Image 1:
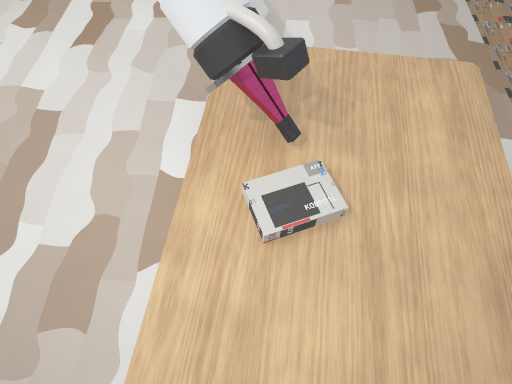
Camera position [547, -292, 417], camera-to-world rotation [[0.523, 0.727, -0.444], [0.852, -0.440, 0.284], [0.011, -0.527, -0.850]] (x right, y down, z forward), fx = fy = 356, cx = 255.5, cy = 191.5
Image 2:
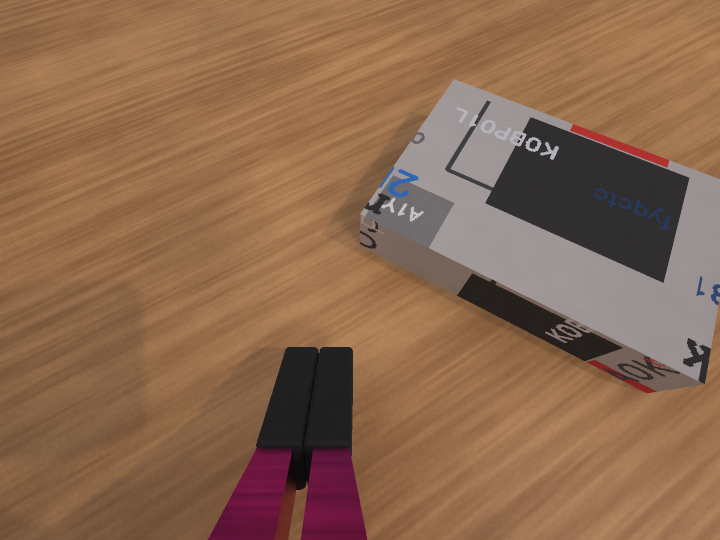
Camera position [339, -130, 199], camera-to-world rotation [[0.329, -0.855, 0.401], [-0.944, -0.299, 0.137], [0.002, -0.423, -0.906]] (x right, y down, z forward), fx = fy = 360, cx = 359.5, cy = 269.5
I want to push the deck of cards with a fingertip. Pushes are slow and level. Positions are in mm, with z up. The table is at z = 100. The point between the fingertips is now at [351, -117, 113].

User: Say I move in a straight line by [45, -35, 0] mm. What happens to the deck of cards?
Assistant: It slides along with almost no turn.

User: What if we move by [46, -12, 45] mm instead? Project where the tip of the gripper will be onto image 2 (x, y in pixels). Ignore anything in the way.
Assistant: [460, 81]
